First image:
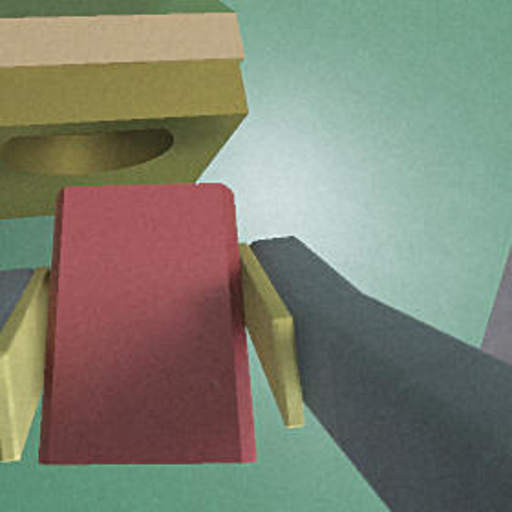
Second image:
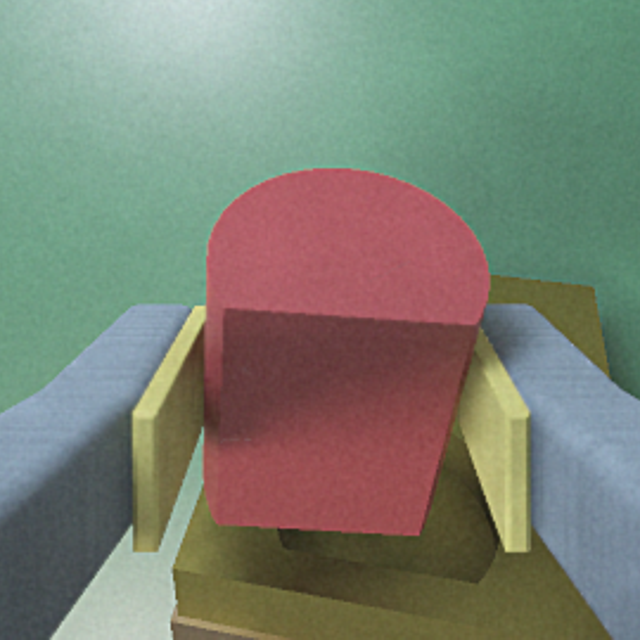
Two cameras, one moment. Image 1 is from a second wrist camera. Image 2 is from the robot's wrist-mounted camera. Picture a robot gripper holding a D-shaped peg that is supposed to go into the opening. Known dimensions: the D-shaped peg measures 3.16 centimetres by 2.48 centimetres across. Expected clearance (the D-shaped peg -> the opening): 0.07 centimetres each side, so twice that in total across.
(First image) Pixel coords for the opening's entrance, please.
(88, 149)

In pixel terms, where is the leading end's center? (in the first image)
(145, 202)

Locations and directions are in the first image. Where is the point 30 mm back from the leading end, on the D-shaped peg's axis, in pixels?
(147, 393)

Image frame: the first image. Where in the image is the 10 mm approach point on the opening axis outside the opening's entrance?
(91, 201)

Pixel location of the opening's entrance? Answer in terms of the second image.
(387, 501)

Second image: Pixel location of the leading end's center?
(319, 463)

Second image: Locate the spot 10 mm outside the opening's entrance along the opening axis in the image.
(389, 453)

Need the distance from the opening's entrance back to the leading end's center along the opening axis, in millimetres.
11.9 mm

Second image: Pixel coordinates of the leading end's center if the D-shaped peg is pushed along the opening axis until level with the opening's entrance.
(320, 521)

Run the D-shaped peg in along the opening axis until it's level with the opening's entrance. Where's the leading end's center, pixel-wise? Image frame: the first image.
(138, 138)

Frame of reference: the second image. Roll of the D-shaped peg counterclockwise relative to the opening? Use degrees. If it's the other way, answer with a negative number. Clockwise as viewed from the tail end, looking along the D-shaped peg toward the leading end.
11

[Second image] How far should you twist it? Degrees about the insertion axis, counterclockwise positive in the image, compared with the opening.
-11

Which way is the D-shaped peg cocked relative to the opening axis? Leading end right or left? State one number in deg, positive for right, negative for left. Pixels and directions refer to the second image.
-6

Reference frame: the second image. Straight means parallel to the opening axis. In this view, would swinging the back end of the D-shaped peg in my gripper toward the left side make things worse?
No

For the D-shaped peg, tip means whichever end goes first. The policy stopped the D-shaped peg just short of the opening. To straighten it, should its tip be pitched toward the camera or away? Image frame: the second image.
Its tip should be pitched toward the camera.

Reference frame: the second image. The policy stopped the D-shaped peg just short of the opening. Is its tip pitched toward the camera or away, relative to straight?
Its tip is pitched away from the camera.

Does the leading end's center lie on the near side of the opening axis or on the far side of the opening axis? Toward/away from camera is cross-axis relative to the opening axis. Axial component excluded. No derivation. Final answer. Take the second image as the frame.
Near side

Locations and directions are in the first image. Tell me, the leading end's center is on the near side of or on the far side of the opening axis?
Near side

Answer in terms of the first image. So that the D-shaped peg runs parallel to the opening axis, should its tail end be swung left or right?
Right

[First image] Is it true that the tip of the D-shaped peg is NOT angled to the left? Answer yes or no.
yes
